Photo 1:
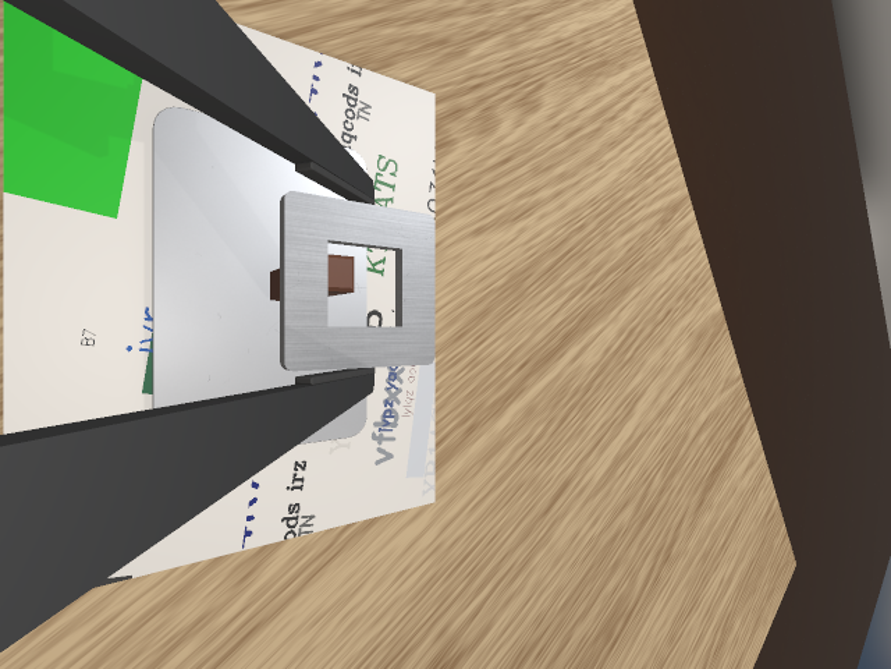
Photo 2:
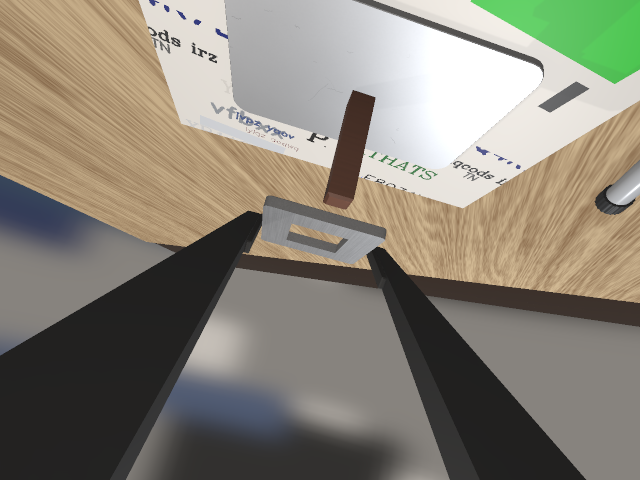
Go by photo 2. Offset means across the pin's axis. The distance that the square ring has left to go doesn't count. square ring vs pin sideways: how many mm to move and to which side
5.5 mm, right
